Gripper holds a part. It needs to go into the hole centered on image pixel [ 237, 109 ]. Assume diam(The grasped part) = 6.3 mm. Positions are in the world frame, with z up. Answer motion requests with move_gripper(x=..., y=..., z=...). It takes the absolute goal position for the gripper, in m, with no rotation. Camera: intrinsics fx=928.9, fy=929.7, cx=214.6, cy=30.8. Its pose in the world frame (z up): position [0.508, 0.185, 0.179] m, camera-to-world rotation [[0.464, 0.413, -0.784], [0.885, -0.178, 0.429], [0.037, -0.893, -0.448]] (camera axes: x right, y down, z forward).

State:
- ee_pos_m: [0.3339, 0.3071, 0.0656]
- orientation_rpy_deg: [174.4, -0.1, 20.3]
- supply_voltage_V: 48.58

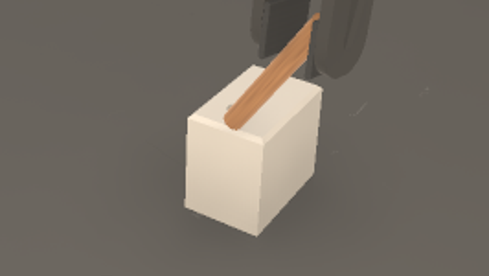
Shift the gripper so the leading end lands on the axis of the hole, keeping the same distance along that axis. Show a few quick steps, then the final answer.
Now at [0.3339, 0.3071, 0.0656]
Move by [-0.0085, 0.0062, 0.0000]
x: 0.3339 - 0.0085 = 0.3254
y: 0.3071 + 0.0062 = 0.3133
z: 0.0656 + 0.0000 = 0.0656
Final answer: move_gripper(x=0.3254, y=0.3133, z=0.0656)

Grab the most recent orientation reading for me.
[174.4, -0.1, 20.3]
